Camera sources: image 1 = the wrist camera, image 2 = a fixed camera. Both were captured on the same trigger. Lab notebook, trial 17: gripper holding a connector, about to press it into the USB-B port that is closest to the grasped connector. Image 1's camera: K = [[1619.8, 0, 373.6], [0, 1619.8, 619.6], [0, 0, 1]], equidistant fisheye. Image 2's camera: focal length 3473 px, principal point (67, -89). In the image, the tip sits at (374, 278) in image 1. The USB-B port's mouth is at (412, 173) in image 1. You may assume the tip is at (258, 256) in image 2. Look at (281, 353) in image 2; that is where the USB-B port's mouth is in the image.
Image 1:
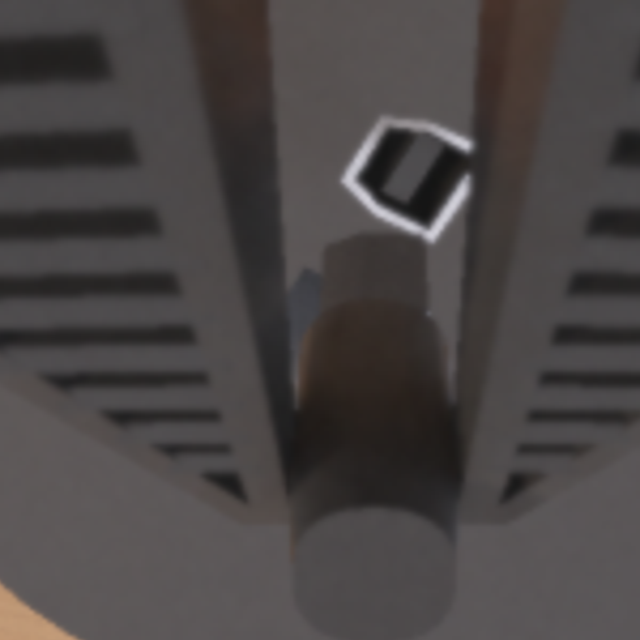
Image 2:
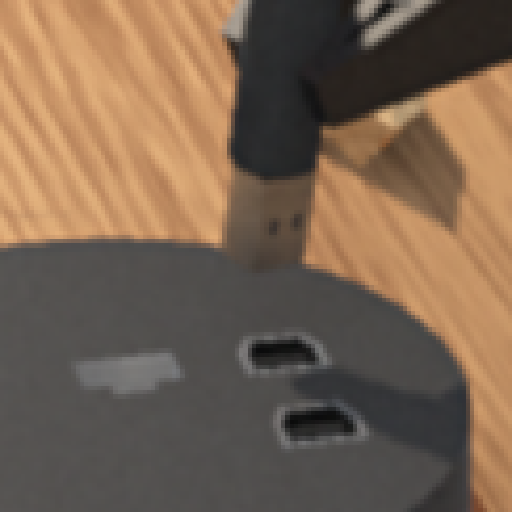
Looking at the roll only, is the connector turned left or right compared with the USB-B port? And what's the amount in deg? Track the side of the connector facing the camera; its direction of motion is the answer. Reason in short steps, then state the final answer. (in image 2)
Across its tip, its midline runs from (232, 262) to (284, 250)
Matched to the USB-B port, that would run from (225, 255) to (291, 257)
So it's rolled about 28° right
So: 28 degrees right

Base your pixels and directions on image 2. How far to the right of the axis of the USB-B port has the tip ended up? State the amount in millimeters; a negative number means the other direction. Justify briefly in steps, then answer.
Tip at (258, 256), USB-B port at (281, 353)
Gap along the axis ≈ 12.4 mm
Pushed straight in, it lands at (260, 351)
Its miss has a component of 21.1 px left
Scale that way ≈ 8.48 px/mm
Offset = 21.1 / 8.48 = 2.5 mm
So: -2.5

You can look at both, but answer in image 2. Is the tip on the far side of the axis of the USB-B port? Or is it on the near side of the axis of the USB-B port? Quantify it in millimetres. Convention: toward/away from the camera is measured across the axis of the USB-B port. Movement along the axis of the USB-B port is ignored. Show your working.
Image 2: tip at (258, 256), USB-B port at (281, 353)
Image 1: tip at (374, 278), USB-B port at (412, 173)
Let g be the gap along the axis, d the offset away from image 2's camera, and s the offset to the right in image 2
s ≈ -2.5 mm
In image 2 it looks 11.2 mm out along the axis: 0.89 g + 0.45 d = 11.2
In image 1 it looks -1.8 mm across the axis (right is positive): -0.82 d + 0.57 s = -1.8
Solving: g = 12.4 mm, d = 0.5 mm
So: 0.5 mm to the far side

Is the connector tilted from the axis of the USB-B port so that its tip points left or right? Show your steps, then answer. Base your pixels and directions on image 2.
Tip at (258, 256)
30 mm back along its center line: (292, 18)
If it were straight, that would be at (253, 18)
The difference has a component of 38.2 px right
At about 8.78 px/mm, that's 38.2 / 8.78 = 4.4 mm
Its rear end leans asin(4.4 / 30) = 8° that way, so its tip points left
So: left
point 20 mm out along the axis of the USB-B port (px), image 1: (392, 324)
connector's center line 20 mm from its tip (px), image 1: (374, 429)
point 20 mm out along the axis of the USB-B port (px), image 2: (278, 198)
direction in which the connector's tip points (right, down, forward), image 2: [-0.11, 0.94, 0.33]
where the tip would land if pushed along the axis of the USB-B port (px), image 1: (387, 189)

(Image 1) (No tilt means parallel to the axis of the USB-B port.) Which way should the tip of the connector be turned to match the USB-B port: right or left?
Right

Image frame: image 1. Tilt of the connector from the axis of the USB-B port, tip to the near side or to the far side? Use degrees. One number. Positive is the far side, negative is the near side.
7

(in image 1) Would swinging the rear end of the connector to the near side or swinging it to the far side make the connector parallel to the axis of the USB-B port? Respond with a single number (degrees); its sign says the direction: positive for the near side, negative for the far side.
-7
